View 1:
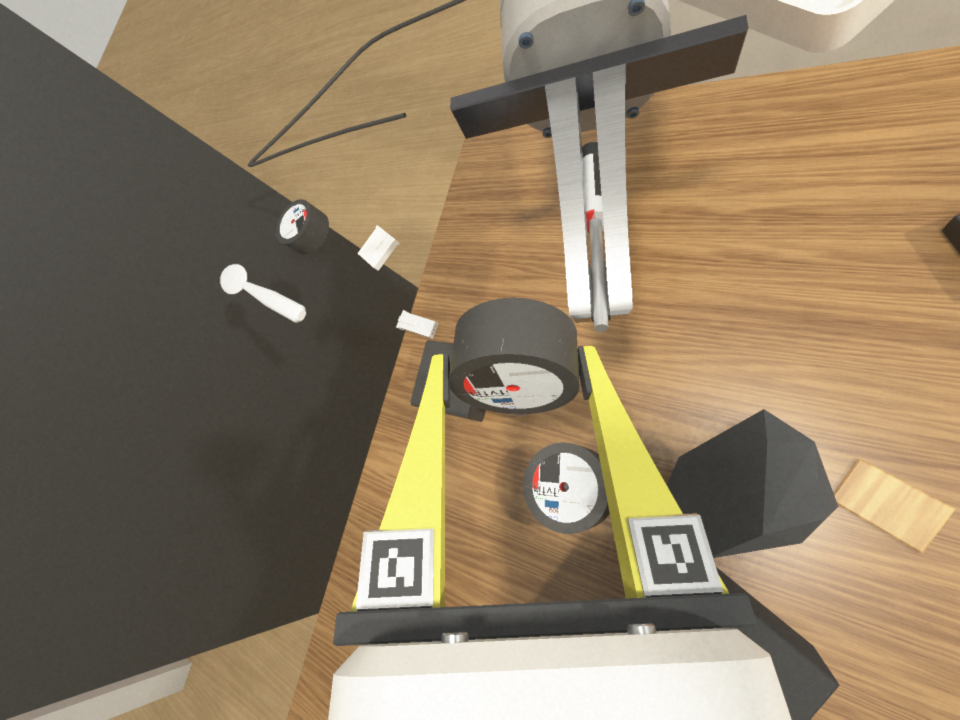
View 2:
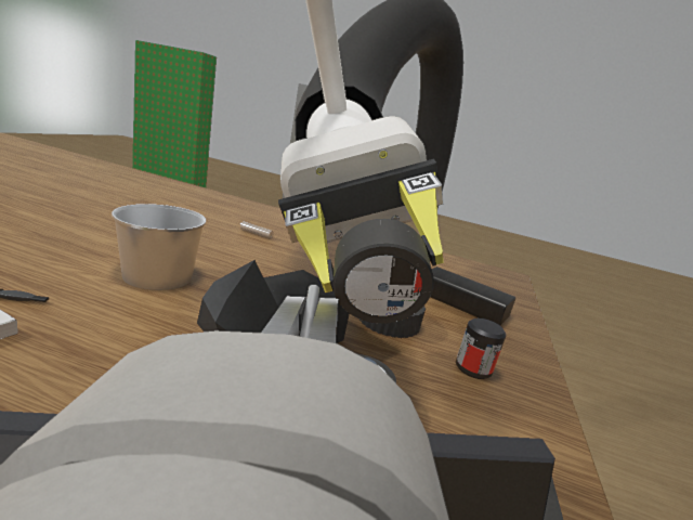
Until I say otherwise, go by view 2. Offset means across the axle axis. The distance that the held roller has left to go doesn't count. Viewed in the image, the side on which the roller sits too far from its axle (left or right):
Right
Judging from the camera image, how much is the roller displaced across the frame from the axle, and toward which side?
26.9 mm toward the right
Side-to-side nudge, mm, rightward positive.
-26.9 mm
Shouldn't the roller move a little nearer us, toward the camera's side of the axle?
No
